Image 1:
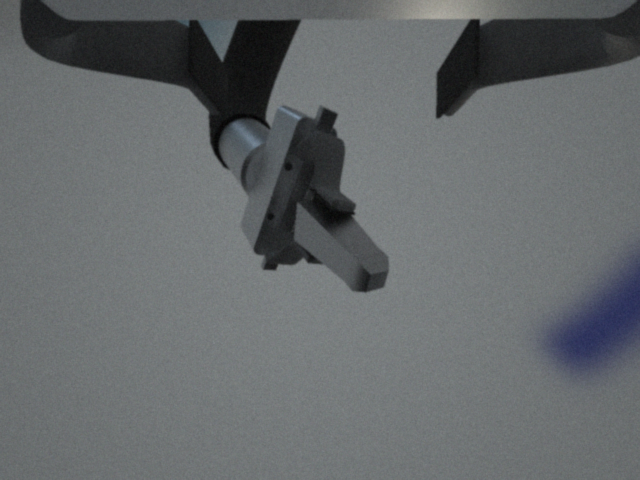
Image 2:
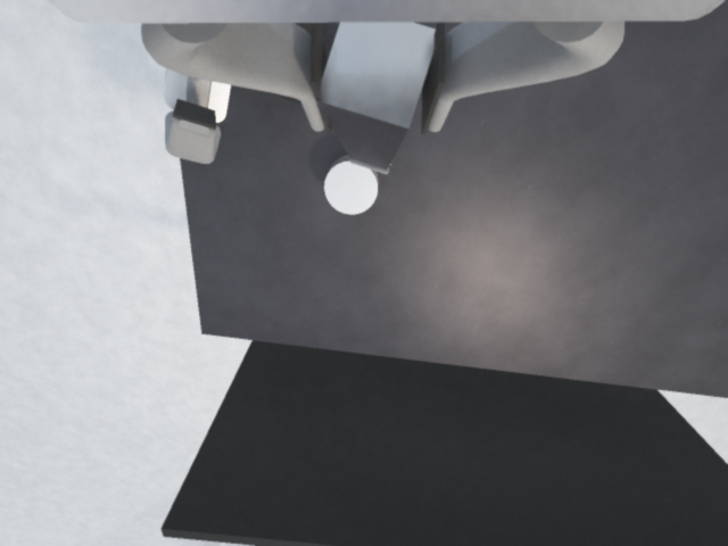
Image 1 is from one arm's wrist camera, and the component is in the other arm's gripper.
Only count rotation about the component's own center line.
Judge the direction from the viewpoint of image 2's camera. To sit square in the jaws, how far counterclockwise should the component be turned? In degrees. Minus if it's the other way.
16.6
